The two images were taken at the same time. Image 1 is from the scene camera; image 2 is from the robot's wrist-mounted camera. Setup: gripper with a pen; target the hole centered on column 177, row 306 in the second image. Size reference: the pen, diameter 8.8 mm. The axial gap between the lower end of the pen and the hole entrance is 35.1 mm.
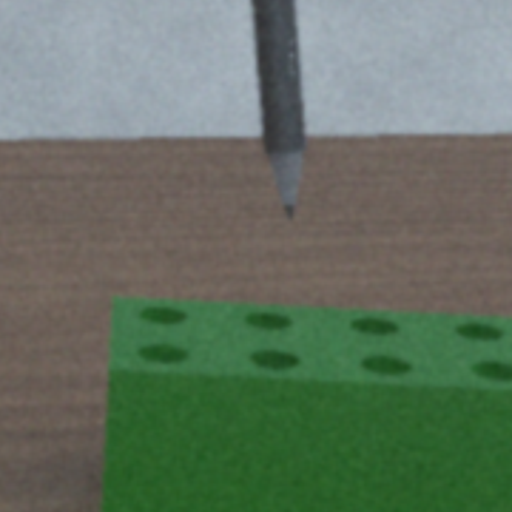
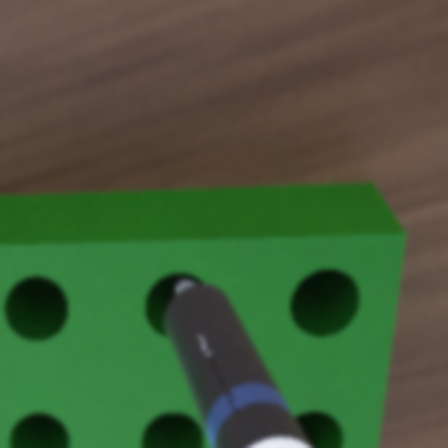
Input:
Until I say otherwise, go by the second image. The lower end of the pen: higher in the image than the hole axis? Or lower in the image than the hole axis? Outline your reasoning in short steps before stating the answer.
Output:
Leading end at (182, 282), hole at (177, 306)
Gap along the axis ≈ 35.1 mm
Pushed straight in, it lands at (182, 227)
Its miss has a component of 79.5 px toward the top of the picture
Scale that way ≈ 6.29 px/mm
Offset = 79.5 / 6.29 = 12.6 mm
So: higher

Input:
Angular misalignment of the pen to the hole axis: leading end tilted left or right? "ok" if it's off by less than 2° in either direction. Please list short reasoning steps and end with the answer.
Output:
Leading end at (182, 282)
50 mm back along its center line: (252, 431)
If it were straight, that would be at (180, 404)
The difference has a component of 74.7 px right
At about 9.6 px/mm, that's 74.7 / 9.6 = 7.8 mm
Its back end leans asin(7.8 / 50) = 9° that way, so its leading end points left
So: left
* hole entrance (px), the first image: (274, 359)
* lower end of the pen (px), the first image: (290, 220)
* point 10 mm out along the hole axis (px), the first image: (278, 315)
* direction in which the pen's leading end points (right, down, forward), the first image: [0.09, 0.95, 0.29]
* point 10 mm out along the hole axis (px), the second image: (177, 323)
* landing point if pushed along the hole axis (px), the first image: (277, 381)
